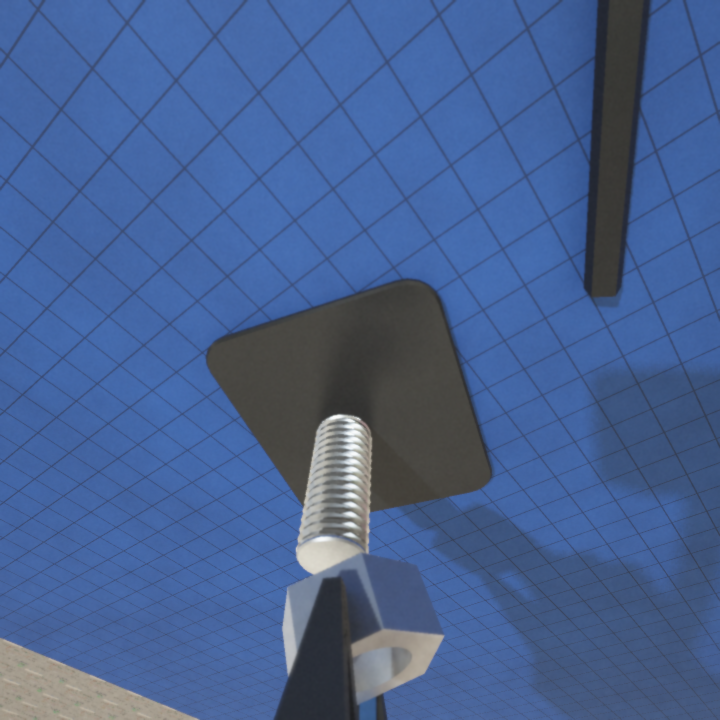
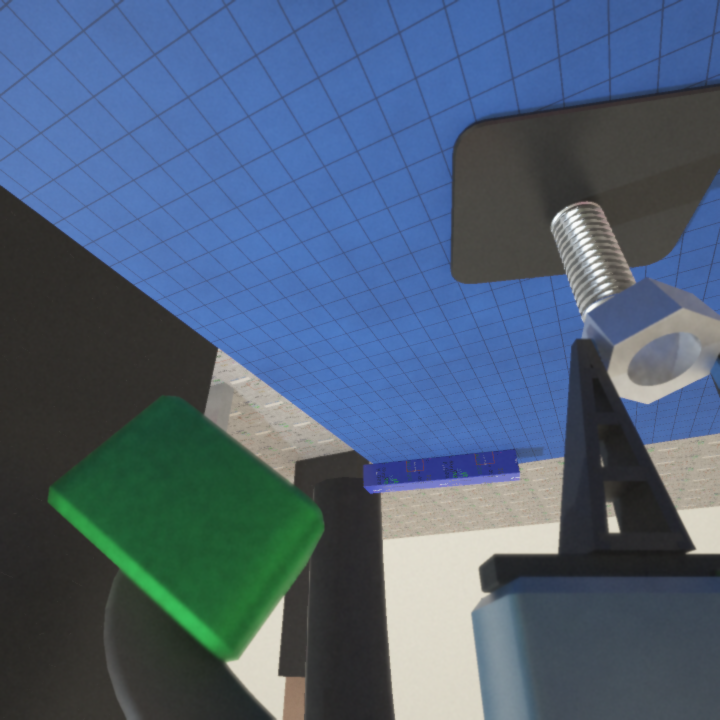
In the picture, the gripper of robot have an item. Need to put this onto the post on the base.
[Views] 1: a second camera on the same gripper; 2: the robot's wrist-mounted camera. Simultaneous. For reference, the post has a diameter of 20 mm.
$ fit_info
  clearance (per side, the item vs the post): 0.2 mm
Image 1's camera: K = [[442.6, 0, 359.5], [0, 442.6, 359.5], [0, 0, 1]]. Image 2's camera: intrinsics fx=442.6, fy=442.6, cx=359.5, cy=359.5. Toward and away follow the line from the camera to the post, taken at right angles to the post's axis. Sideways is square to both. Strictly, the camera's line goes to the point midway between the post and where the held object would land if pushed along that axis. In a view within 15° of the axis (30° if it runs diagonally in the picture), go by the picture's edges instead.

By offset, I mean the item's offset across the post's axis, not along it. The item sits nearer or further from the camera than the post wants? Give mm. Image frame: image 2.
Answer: Nearer, 4.2 mm.
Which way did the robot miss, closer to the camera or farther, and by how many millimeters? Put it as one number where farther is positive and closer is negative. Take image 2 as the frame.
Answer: -4.2 mm
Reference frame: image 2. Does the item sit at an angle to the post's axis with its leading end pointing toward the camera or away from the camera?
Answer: Away
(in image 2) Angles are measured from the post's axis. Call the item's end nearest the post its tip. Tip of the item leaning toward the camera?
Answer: No
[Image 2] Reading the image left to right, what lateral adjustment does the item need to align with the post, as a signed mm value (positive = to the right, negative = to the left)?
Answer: -3.5 mm
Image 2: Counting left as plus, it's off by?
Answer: -3.5 mm
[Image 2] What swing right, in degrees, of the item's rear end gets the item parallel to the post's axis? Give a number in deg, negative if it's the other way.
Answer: -14
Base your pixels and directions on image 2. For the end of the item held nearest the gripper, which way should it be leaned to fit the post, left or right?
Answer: left
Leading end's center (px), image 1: [349, 595]
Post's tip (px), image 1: [331, 560]
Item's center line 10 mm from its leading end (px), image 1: [359, 637]
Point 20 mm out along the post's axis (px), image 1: [323, 641]
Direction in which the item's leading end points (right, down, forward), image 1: [-0.26, -0.56, 0.79]
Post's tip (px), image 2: [613, 313]
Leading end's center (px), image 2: [631, 326]
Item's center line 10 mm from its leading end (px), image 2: [649, 345]
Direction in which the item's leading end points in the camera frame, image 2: [-0.07, -0.64, 0.77]
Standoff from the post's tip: 9.7 mm
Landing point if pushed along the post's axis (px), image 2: [622, 303]
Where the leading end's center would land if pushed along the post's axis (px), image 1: [351, 559]
